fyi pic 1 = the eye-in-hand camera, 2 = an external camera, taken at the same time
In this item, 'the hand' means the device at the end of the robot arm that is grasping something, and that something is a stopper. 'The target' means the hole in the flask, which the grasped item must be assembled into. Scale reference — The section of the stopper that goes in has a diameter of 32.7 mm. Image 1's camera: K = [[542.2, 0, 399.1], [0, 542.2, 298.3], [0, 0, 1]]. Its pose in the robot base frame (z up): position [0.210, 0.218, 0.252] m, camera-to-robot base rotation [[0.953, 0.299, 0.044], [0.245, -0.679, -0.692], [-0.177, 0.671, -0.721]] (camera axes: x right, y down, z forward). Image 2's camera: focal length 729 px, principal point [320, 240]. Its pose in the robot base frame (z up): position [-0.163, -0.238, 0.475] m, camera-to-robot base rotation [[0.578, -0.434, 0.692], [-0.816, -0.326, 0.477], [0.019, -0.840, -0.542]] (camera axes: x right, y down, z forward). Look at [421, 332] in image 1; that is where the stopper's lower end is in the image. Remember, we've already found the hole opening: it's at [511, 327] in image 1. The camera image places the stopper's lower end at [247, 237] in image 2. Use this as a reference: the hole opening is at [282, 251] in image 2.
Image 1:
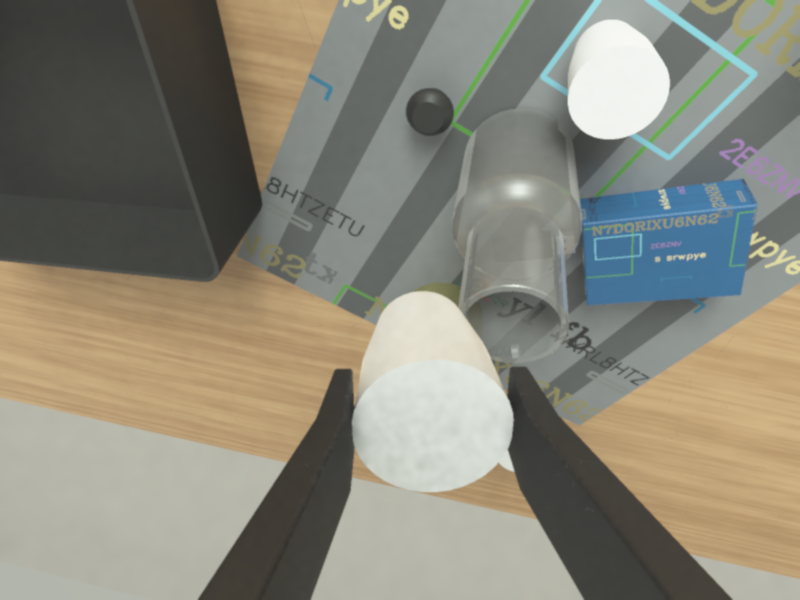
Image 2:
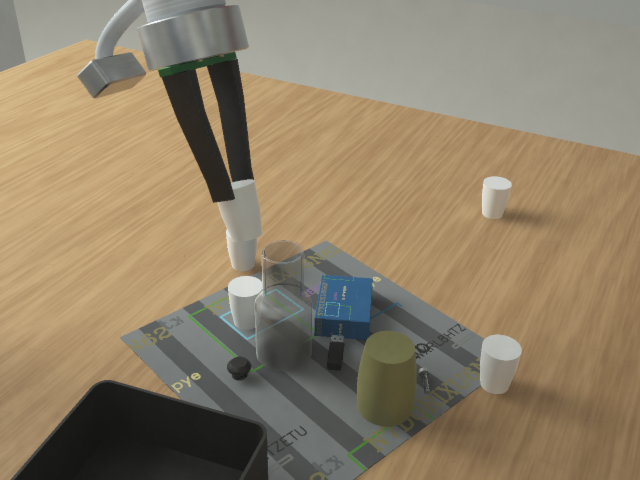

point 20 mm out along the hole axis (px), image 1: [509, 372]
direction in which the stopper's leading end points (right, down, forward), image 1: [-0.02, -0.41, 0.91]
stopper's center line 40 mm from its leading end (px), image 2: [235, 191]
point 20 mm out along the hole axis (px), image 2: [282, 232]
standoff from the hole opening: 26.8 mm
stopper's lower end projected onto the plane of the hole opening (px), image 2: [248, 263]
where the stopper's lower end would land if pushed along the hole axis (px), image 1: [433, 273]
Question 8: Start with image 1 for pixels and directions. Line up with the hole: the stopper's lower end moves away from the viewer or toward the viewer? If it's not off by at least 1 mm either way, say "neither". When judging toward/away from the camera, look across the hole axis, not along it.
away
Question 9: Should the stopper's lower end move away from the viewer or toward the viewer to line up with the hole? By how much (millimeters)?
away, 20.2 mm
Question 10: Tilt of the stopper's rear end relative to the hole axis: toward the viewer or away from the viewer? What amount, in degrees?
toward, 19°
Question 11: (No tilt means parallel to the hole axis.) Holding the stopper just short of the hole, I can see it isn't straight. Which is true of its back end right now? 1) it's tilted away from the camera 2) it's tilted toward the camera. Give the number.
2
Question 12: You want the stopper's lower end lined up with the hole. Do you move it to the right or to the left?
right
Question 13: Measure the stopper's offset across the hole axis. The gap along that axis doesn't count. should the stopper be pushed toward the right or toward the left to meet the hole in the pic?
toward the right
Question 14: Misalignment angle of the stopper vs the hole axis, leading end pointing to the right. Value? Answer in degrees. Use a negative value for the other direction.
-11
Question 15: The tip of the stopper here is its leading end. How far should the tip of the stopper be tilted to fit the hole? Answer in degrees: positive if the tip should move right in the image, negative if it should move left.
+11°
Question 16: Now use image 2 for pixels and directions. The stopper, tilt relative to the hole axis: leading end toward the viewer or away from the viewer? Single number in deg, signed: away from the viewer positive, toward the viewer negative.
-18
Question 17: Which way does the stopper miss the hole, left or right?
left
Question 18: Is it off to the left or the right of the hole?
left
